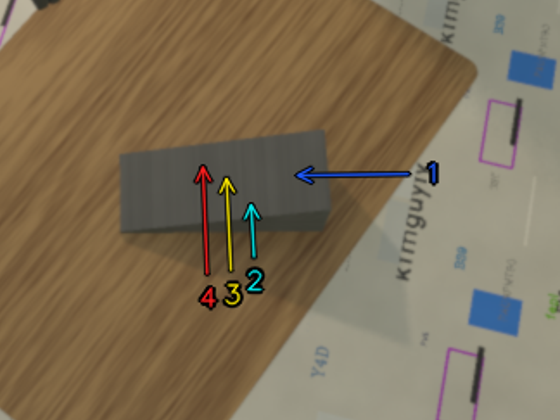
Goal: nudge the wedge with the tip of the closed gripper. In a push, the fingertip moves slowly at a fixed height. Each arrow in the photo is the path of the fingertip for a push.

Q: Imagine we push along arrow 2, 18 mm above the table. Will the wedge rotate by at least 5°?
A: No.
